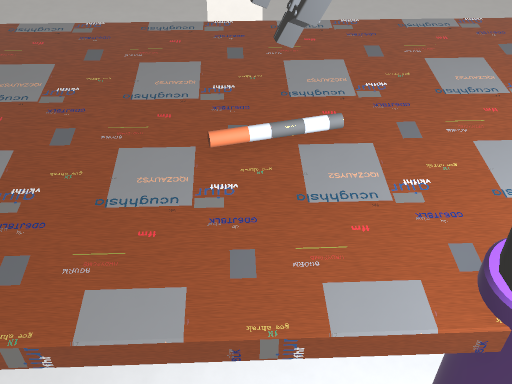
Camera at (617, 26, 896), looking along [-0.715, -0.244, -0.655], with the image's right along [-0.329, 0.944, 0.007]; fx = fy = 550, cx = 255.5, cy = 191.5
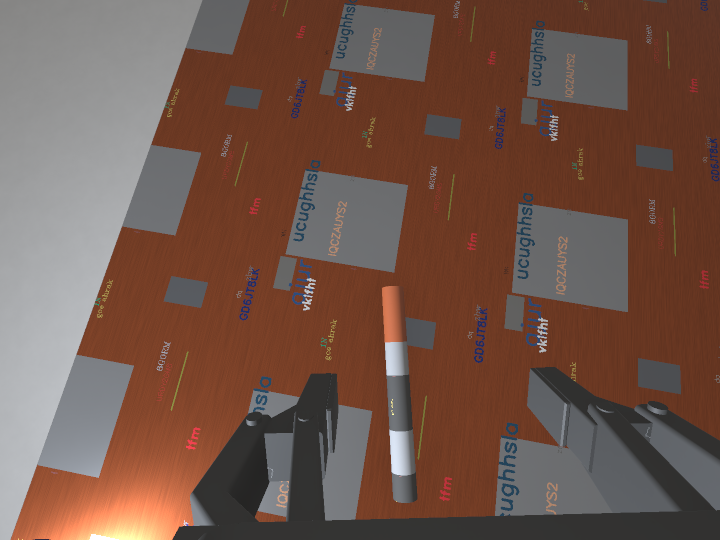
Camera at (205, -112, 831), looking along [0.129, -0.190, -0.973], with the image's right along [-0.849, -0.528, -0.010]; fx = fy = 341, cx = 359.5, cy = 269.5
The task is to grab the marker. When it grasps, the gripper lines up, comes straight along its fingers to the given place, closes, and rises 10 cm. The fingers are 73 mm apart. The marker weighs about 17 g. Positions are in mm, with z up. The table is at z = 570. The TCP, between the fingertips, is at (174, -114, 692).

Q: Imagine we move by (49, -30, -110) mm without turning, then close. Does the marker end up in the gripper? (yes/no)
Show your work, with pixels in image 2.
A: Open fingertips: (314, 300) and (414, 297)
Their height above the table: 12 mm
Way in: clear.
The fingers overlap it by 8 mm from their tips.
Width at the pads: 15 mm
Once gripped, the pads press on it about 20° from head-on.
Weight: about 17 g
Center of mass: (398, 385)
The pads can hold that.
Answer: yes
